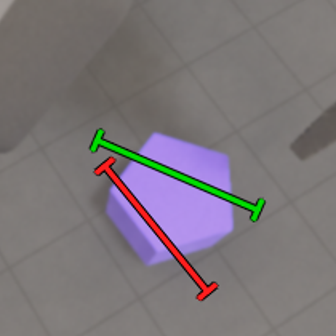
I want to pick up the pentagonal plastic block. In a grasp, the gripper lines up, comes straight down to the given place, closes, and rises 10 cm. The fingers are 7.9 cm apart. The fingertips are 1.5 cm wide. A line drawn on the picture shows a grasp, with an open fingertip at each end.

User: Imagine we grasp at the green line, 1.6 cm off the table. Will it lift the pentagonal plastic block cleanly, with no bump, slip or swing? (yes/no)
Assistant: yes
